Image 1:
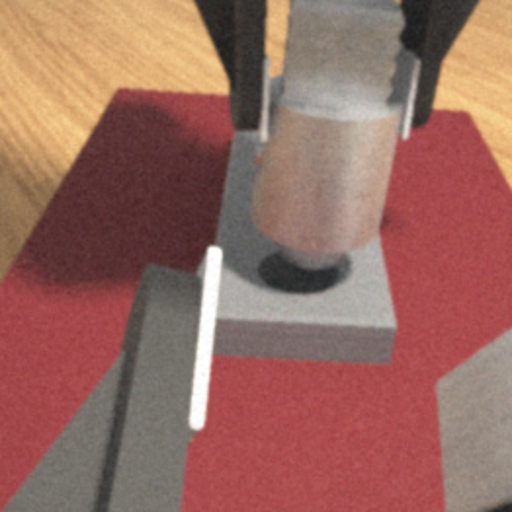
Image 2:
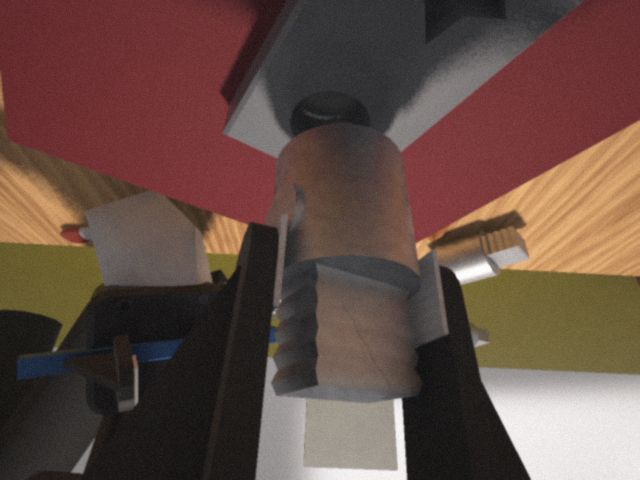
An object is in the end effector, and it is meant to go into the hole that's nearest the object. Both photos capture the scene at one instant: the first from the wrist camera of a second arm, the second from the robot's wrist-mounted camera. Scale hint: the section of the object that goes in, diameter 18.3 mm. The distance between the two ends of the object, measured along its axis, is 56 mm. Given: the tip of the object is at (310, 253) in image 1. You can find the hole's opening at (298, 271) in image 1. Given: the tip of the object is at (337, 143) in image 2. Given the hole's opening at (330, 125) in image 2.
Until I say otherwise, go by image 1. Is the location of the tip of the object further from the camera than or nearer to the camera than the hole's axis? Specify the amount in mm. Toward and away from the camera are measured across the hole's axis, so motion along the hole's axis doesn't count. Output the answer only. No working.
Further, 0.4 mm
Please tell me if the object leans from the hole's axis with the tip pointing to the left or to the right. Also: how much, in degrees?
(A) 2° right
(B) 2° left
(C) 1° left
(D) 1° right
B
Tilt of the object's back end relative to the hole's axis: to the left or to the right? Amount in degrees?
Right, 2°
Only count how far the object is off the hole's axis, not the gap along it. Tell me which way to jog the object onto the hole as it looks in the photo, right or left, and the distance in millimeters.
Left, 2.2 millimeters
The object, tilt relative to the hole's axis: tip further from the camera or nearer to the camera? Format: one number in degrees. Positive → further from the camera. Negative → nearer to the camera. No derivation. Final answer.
-1
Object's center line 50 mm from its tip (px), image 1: (342, 29)
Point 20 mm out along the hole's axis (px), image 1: (305, 193)
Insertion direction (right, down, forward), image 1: [-0.07, 0.82, 0.57]
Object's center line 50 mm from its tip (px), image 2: (346, 360)
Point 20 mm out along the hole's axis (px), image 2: (328, 190)
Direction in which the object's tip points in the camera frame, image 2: [0.00, -0.87, 0.50]
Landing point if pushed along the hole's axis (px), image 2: (338, 129)
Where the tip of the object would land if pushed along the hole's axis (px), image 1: (308, 271)
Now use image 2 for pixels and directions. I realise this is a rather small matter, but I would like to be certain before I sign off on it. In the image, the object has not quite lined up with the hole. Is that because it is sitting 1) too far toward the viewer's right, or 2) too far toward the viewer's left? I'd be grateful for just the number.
1
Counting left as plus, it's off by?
-2.0 mm
